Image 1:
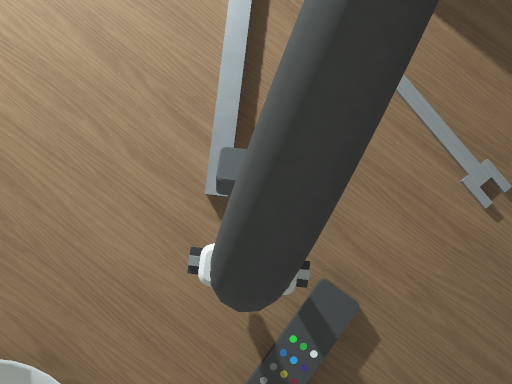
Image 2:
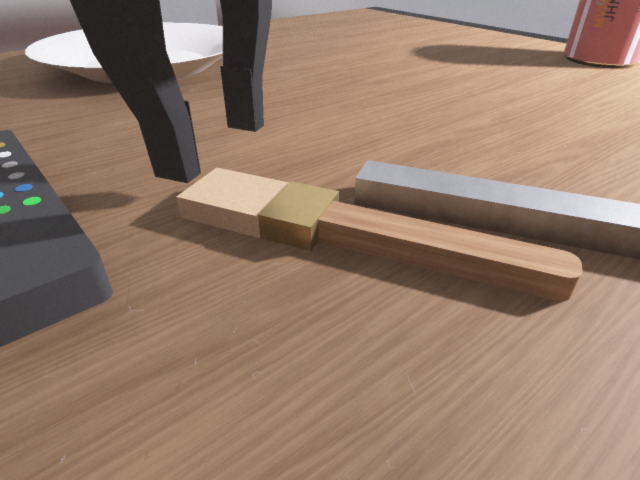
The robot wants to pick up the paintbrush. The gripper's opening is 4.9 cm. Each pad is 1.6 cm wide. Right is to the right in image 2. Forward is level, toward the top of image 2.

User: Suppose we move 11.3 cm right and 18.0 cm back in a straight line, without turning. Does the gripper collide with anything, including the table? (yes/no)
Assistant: no
